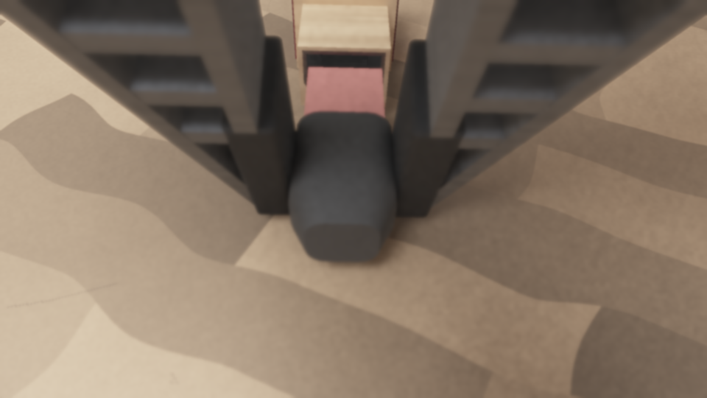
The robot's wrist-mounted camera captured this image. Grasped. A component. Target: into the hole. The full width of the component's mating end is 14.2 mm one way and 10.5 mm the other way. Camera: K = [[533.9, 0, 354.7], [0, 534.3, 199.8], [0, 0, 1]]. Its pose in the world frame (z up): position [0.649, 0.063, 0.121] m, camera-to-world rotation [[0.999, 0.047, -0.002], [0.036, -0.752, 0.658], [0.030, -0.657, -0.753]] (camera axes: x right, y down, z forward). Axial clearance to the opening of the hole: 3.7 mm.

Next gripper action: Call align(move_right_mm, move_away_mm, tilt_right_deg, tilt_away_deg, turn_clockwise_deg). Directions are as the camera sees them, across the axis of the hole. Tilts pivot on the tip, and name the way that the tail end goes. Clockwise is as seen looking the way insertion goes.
align(-0.3, 0.0, 0, 0, 0)

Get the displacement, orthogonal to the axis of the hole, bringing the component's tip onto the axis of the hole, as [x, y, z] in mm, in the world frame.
[-0.3, 0.0, 0.0]

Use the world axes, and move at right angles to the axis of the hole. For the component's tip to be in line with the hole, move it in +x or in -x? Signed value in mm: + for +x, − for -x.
-0.3

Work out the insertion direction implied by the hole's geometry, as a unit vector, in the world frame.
[-0.04, 1.00, 0.00]

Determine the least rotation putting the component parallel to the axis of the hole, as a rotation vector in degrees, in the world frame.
[0, 0, 0]

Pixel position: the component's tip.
(344, 89)

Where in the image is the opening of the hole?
(343, 78)

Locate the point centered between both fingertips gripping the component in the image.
(343, 178)

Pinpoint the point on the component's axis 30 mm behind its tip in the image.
(342, 202)

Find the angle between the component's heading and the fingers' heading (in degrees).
70°

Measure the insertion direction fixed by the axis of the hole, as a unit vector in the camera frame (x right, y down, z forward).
[0.00, -0.75, 0.66]

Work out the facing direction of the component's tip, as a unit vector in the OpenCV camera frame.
[0.00, -0.75, 0.66]

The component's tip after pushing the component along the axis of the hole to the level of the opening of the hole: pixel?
(345, 78)

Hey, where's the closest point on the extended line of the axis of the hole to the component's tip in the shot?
(343, 89)
